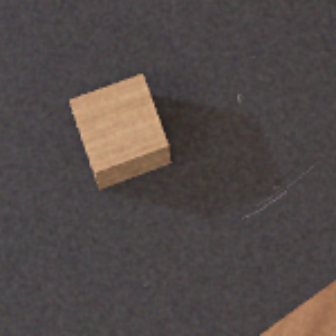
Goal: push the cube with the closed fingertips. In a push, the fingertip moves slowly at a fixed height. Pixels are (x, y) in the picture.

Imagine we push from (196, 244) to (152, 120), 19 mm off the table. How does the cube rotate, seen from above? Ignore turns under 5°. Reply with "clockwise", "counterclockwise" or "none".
counterclockwise
